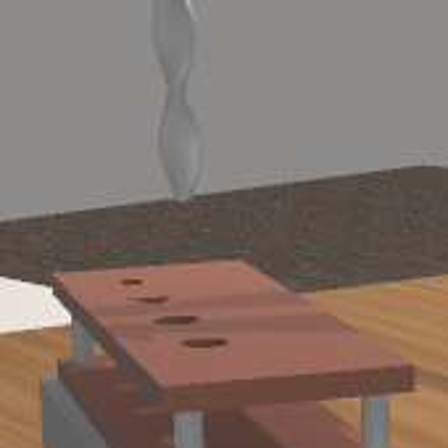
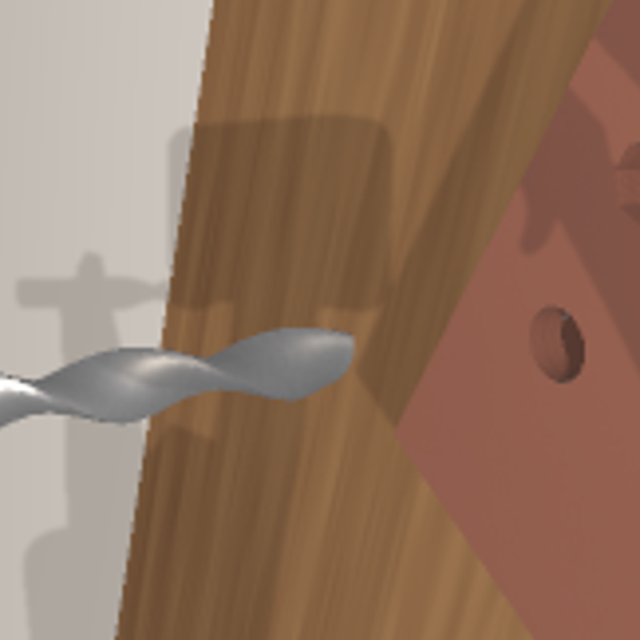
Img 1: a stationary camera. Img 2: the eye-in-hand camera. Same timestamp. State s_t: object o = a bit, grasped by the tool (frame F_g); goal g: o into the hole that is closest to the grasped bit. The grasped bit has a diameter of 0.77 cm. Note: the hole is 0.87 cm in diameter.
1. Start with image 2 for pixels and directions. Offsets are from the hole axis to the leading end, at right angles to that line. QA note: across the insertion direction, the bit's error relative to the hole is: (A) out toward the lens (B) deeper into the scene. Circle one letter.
B

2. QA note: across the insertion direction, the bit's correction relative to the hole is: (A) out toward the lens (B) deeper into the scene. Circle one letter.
A

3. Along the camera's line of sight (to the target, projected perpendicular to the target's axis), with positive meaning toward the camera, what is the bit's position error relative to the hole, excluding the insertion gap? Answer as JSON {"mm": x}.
{"mm": -3.0}

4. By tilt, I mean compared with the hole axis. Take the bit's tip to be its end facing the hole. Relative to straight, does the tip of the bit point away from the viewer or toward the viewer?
toward

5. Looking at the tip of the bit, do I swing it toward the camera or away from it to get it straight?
Away

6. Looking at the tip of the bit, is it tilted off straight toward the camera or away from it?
Toward

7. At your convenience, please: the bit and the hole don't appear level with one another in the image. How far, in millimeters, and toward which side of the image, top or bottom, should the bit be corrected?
Toward the bottom, 1.6 mm

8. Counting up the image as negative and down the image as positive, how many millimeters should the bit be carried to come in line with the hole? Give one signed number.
+1.6 mm
